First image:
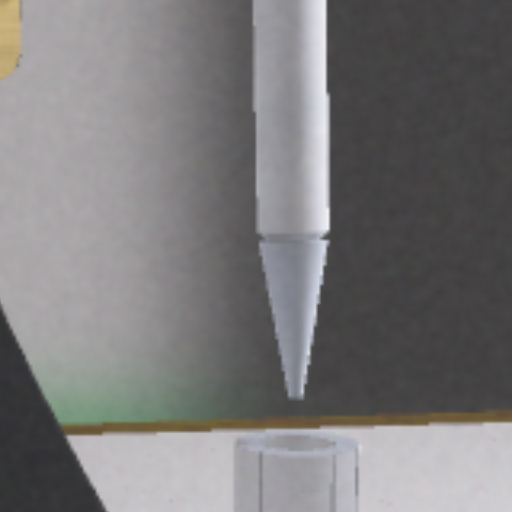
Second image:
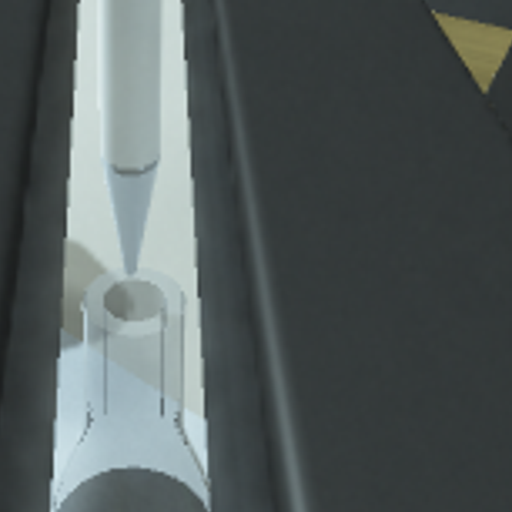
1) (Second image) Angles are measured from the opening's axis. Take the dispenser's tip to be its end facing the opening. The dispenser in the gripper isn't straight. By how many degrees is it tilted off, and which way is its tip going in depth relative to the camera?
2.3°, tip away from the camera

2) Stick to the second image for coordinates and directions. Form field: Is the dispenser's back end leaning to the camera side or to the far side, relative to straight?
The back end leans 2.3° to the camera side.
